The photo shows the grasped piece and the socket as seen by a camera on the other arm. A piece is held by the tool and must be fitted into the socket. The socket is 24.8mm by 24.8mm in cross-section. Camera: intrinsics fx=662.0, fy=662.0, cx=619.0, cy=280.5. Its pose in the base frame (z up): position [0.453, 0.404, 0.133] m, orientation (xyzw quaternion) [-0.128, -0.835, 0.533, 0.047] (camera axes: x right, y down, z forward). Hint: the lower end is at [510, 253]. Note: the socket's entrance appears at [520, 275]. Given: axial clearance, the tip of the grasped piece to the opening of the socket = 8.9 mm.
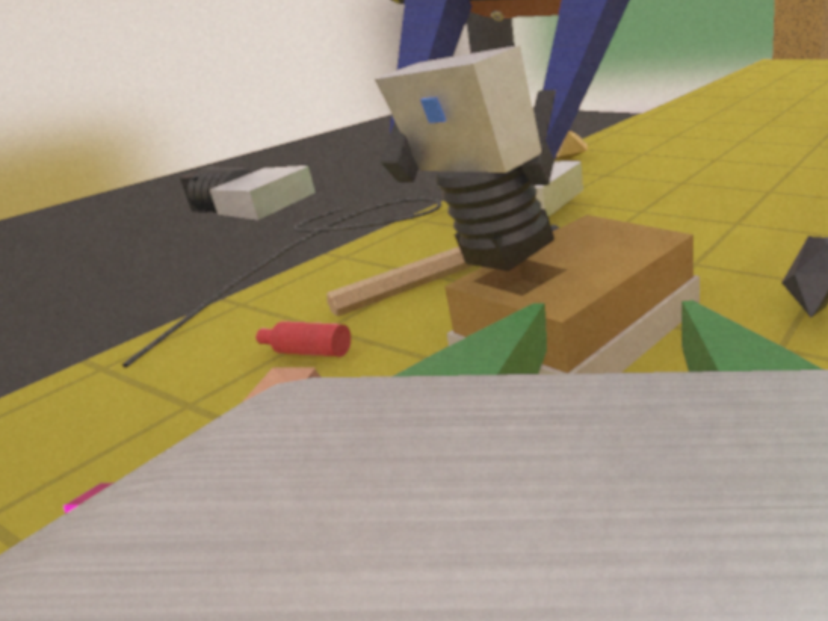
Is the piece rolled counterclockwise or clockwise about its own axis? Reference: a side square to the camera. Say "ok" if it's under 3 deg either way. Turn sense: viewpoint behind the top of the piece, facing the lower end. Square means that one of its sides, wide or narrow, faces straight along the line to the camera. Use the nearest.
counterclockwise
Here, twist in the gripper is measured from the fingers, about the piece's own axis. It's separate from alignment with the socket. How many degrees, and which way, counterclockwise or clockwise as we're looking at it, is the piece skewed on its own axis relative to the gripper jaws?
25.5 degrees clockwise
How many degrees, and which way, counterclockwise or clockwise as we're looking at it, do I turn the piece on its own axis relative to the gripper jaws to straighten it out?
25.5 degrees counterclockwise
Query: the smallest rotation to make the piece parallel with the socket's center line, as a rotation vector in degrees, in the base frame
[-1, -11, 0]
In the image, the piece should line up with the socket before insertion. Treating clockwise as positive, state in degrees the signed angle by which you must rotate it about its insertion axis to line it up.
-4.2°
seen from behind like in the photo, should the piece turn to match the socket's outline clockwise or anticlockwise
anticlockwise
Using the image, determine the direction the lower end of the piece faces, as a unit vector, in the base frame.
[-0.19, 0.02, -0.98]
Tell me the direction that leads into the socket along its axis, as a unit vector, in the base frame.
[0.00, 0.00, -1.00]
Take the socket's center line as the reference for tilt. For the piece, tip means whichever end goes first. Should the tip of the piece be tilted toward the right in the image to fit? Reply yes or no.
no
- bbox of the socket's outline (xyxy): [471, 257, 568, 296]
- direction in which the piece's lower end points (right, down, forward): [0.24, 0.86, 0.44]
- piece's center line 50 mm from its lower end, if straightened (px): [491, 112]
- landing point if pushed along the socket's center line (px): [513, 275]
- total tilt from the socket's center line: 10.9 deg
